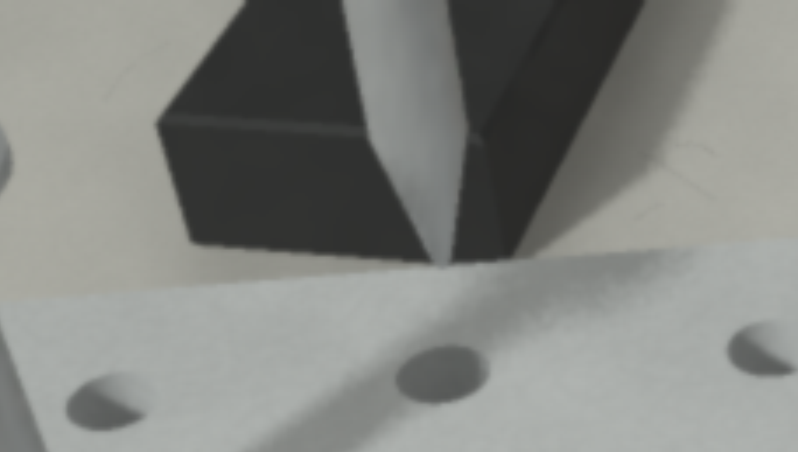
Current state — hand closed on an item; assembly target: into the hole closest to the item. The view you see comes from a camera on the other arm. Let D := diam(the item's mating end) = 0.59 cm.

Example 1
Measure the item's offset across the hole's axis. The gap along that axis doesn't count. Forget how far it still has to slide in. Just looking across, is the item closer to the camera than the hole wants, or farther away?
farther away
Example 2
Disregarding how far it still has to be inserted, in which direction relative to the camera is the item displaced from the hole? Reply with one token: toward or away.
away
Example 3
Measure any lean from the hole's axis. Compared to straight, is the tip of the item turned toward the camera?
Yes
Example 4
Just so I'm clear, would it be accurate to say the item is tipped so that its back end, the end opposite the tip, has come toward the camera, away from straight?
No
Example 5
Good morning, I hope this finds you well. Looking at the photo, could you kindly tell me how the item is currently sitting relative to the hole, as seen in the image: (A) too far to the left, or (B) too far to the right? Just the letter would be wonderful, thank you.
B
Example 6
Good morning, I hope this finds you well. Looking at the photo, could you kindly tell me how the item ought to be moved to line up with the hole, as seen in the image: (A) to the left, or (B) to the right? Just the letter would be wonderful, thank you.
A
